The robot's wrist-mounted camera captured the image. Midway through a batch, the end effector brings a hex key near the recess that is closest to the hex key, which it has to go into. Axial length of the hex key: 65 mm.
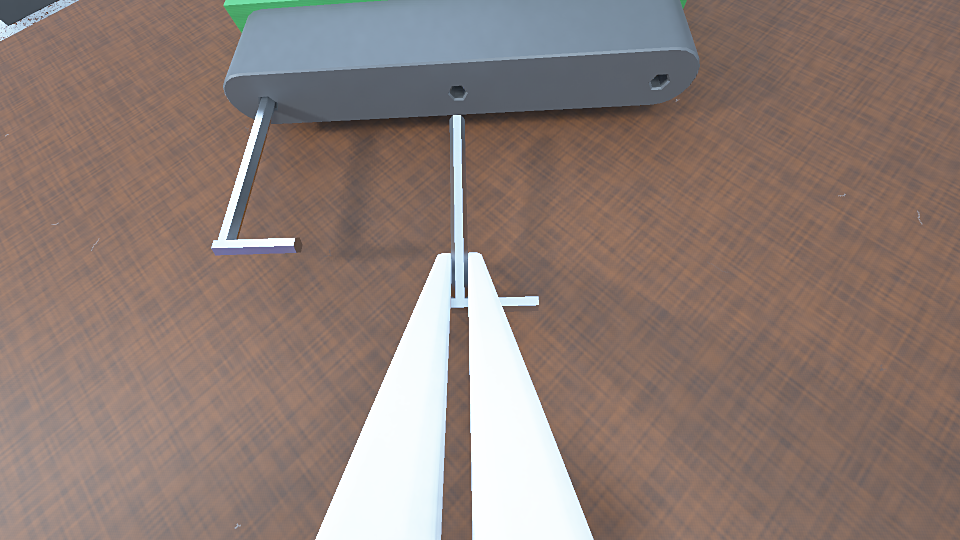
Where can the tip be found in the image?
[457, 118]

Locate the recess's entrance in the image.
[457, 93]

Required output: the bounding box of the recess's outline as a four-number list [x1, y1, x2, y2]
[449, 87, 465, 99]

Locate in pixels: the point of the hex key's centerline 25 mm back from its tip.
[458, 186]

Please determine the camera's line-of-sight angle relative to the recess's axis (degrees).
42

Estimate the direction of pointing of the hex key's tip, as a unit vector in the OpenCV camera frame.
[-0.03, -0.96, 0.29]

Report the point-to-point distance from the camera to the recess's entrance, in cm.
14.2 cm

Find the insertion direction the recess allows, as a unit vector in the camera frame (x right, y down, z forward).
[0.00, -0.92, 0.39]

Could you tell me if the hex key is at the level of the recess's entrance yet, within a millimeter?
no

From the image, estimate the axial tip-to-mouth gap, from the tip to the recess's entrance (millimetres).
11.3

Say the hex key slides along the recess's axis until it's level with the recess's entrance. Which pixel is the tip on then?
[457, 93]

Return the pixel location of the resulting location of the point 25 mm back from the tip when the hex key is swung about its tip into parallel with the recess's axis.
[455, 181]

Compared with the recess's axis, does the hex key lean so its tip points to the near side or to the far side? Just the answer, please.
near side

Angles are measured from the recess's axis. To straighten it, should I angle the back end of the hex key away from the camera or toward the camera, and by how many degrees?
Toward the camera, 6 degrees

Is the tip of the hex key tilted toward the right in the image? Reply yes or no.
no
